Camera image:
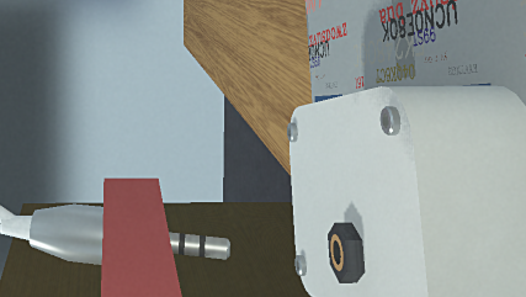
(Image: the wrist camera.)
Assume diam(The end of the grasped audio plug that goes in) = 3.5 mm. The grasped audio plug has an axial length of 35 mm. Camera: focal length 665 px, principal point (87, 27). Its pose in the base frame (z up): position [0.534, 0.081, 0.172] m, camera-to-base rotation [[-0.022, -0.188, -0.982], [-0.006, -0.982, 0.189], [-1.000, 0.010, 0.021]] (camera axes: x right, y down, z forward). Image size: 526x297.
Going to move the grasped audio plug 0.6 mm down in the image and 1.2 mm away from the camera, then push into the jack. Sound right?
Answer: No. Swing the grasped audio plug's tail end 6° down in the image and 8° toward the camera, pivoting on its tip. Then make that move, and push it straight in.
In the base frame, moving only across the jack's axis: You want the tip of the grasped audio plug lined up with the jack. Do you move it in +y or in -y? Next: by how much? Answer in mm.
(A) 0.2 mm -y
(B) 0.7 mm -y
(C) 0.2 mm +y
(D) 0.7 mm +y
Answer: B
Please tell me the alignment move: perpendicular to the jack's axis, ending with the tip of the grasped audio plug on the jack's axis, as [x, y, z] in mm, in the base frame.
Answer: [-1.1, -0.7, 0.0]
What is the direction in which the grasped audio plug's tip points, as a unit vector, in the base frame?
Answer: [0.14, -0.09, -0.99]
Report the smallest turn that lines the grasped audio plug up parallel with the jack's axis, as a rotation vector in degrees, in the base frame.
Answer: [5, 8, 0]
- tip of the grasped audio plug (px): (229, 249)
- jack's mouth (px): (336, 252)
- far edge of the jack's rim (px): (333, 252)
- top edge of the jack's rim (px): (335, 240)
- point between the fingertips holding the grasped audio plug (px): (130, 217)
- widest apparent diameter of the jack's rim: 25 px
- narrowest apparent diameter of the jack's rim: 8 px
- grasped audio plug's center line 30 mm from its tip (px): (60, 231)
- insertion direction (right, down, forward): [1.00, -0.01, -0.02]
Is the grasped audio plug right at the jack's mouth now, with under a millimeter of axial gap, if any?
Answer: no
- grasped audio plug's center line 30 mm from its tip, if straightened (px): (56, 249)
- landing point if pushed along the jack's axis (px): (338, 248)
